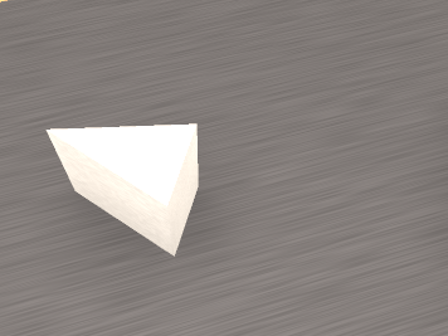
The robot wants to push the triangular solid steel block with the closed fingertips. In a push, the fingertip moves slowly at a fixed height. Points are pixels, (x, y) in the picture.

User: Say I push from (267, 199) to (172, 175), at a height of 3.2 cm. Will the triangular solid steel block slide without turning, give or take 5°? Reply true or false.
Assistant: true
